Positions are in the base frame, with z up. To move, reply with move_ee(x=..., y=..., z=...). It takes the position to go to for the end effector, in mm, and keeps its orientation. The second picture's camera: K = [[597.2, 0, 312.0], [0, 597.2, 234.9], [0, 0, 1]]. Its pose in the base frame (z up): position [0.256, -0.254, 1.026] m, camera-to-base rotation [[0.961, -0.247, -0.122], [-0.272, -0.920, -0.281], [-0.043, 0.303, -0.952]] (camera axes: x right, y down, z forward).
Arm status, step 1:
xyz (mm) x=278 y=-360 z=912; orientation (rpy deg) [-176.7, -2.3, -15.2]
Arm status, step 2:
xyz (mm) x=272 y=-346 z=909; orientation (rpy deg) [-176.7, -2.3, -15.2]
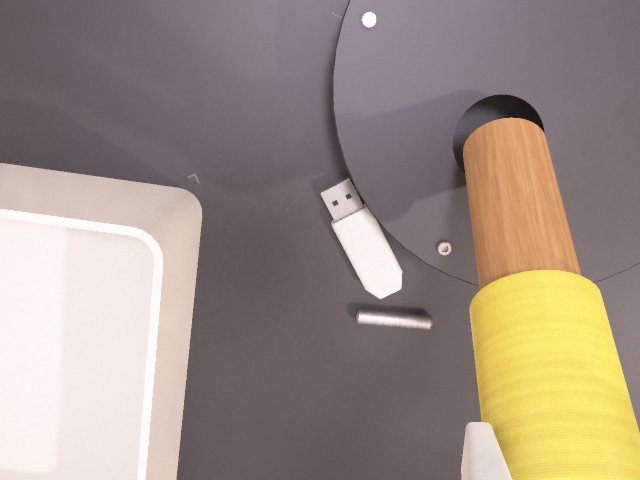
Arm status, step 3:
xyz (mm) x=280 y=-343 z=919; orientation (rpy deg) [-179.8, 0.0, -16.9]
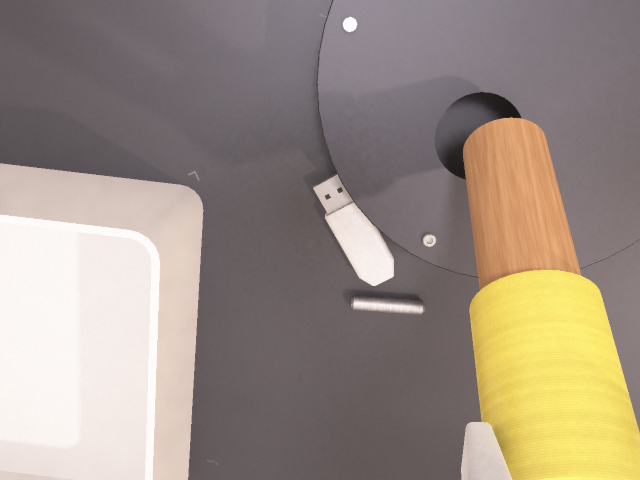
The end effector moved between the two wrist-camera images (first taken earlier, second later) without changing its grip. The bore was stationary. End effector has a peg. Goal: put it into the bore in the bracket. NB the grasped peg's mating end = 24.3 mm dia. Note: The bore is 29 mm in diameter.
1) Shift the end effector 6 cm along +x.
move_ee(x=340, y=-343, z=919)

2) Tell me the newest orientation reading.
[-179.8, 0.0, -16.9]

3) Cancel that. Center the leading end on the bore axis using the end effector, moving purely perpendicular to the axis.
move_ee(x=276, y=-342, z=919)

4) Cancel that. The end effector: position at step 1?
x=278 y=-360 z=912
